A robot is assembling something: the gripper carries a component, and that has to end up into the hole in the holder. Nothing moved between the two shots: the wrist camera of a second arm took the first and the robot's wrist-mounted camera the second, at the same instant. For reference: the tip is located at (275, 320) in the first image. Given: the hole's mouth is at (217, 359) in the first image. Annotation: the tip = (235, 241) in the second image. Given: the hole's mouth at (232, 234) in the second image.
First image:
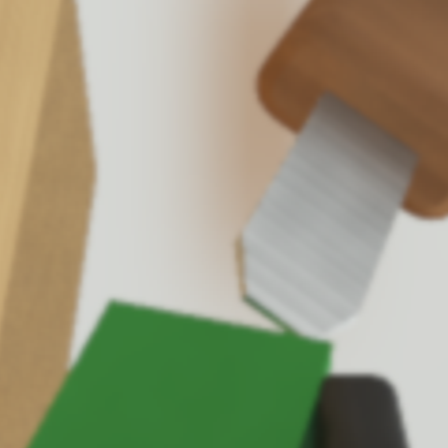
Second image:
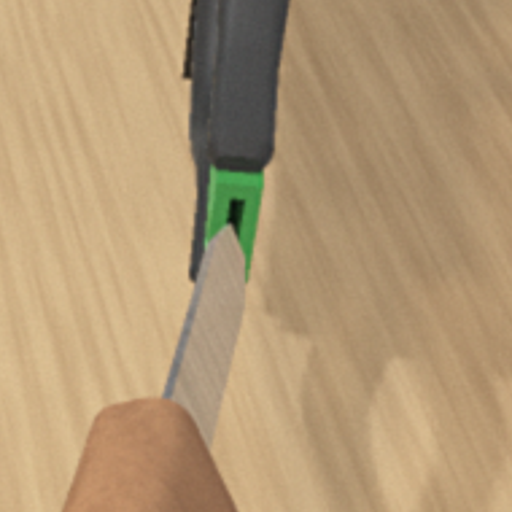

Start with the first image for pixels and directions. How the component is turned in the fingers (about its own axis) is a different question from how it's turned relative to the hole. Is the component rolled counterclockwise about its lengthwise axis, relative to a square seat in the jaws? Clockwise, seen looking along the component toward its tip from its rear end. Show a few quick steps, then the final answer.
Across its tip, its midline runs from (243, 296) to (308, 343)
Square in the fingers, that would run from (237, 312) to (314, 327)
So it's rolled about 28° counterclockwise
Final answer: Yes

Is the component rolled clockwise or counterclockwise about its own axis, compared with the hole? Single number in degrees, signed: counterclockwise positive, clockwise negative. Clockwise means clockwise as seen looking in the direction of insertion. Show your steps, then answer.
Across its tip, its midline runs from (243, 296) to (308, 343)
Matched to the hole, that would run from (237, 312) to (314, 327)
So it's rolled about 28° counterclockwise
Final answer: 28

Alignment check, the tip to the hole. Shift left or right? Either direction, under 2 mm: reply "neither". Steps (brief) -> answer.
Tip at (275, 320), hole at (217, 359)
Gap along the axis ≈ 6.1 mm
Pushed straight in, it lands at (258, 364)
Its miss has a component of 40.0 px right
Scale that way ≈ 14.65 px/mm
Offset = 40.0 / 14.65 = 2.7 mm
Final answer: Left

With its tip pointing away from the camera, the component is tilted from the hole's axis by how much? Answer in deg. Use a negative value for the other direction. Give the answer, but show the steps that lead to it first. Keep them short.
Tip at (275, 320)
50 mm back along its center line: (374, 116)
If it were straight, that would be at (379, 58)
The difference has a component of 53.9 px farther from the camera
At about 9.49 px/mm, that's 53.9 / 9.49 = 5.7 mm
Its rear end leans asin(5.7 / 50) = 7° that way, so its tip points closer to the camera
Final answer: -7
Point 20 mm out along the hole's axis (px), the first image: (274, 227)
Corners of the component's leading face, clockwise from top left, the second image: (225, 224), (230, 223), (245, 258), (240, 259)
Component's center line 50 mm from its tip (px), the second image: (168, 492)
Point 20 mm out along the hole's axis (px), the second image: (227, 320)
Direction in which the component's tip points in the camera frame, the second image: [0.28, -0.64, 0.72]
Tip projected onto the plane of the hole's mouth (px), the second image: (236, 216)

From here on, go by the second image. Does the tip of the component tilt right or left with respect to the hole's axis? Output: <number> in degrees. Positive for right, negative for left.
7

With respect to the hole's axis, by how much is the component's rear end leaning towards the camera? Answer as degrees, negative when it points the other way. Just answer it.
1

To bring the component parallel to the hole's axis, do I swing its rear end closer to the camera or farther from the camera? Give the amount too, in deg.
Farther, 1°
